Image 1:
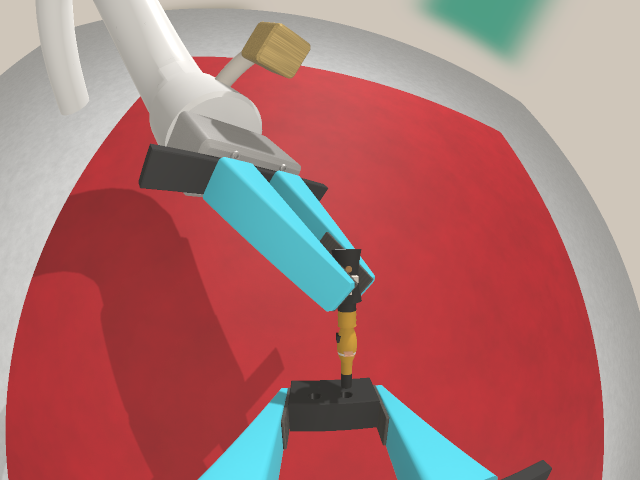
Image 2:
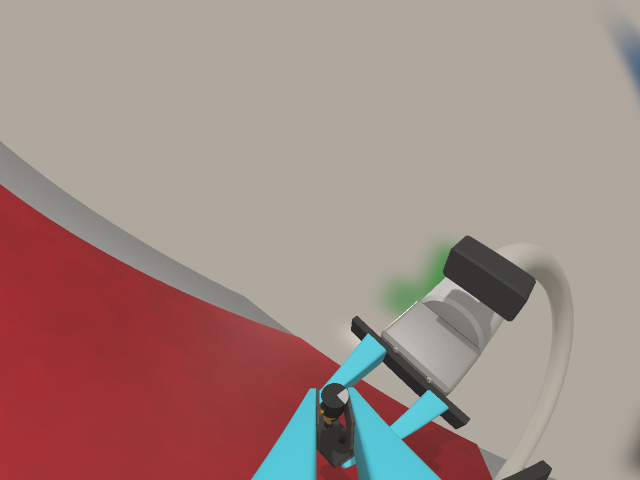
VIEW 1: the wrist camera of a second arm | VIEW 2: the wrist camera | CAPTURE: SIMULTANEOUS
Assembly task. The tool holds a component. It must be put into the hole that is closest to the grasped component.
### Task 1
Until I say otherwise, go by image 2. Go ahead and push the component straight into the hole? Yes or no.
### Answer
Yes. It's lined up and straight, so guide it straight in.
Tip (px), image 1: (346, 386)
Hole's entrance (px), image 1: (346, 394)
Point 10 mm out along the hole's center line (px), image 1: (346, 375)
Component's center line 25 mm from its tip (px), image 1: (346, 334)
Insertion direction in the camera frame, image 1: [0.02, 1.00, 0.01]
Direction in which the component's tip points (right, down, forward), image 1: [0.02, 1.00, 0.01]
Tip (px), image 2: (329, 423)
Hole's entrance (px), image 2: (328, 424)
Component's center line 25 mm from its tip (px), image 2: (331, 414)
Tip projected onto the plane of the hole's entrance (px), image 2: (329, 424)
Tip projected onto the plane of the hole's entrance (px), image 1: (346, 394)

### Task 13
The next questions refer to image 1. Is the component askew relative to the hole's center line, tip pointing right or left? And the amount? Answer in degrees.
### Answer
0°

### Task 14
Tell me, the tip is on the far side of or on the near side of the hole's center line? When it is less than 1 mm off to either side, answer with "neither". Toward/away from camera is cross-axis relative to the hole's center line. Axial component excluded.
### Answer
neither
